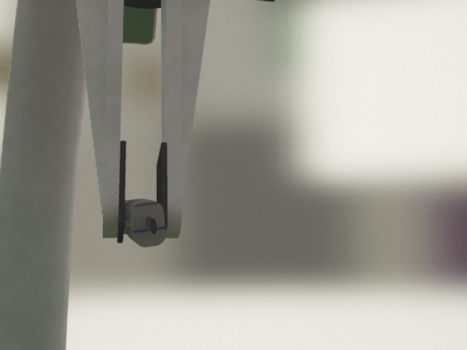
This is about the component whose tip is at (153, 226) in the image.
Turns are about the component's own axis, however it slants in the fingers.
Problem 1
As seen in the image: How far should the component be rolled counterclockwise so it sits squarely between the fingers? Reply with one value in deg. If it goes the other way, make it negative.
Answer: -8

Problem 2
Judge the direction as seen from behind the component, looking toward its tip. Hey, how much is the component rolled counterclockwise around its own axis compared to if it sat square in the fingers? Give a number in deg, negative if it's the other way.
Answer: -8

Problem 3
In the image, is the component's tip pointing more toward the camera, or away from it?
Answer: Toward
